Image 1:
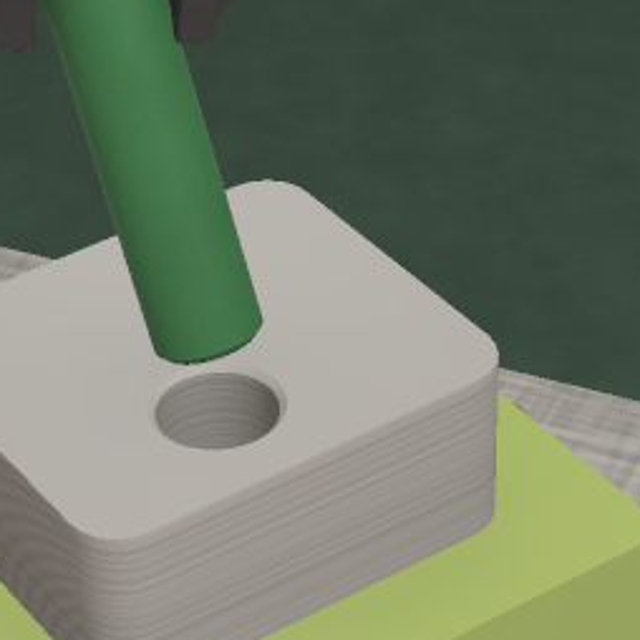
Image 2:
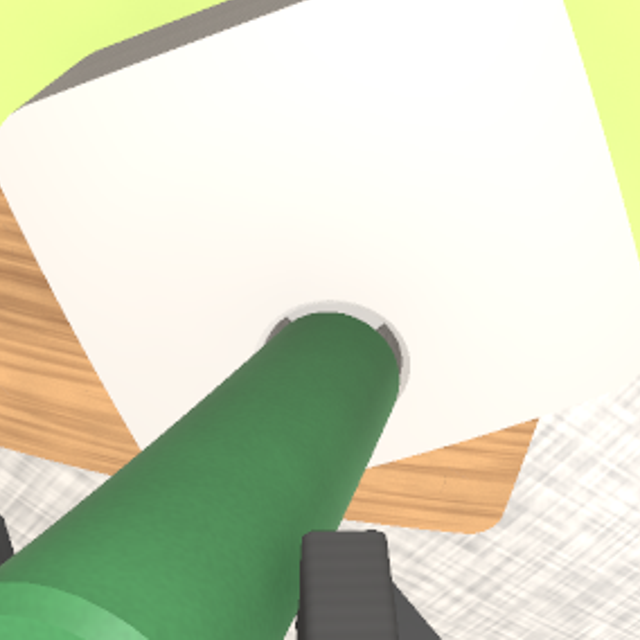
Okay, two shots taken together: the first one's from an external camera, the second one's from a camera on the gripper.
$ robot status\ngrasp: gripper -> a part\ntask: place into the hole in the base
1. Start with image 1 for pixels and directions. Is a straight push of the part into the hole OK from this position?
No. Tilt the part's tail end 12° right and 15° to the near side, pivoting on its leading end. Move the part 6.7 mm to the near side. Then slide it straight in.
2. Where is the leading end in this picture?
[210, 342]
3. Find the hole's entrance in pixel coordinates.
[217, 405]
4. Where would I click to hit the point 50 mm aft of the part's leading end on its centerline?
[146, 134]
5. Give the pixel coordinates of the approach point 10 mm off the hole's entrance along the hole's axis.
[214, 369]
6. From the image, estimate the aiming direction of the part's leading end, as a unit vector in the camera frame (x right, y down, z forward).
[0.28, 0.86, 0.43]
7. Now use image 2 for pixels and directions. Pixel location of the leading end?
[332, 374]
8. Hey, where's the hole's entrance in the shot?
[331, 367]
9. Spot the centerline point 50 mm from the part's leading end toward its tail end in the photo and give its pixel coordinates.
[253, 481]
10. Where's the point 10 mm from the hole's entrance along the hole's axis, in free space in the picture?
[329, 395]
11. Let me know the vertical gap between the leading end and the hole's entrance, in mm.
12.6 mm
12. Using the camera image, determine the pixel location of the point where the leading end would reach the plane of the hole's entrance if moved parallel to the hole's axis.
[335, 339]
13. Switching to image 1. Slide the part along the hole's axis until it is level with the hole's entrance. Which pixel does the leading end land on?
[213, 387]
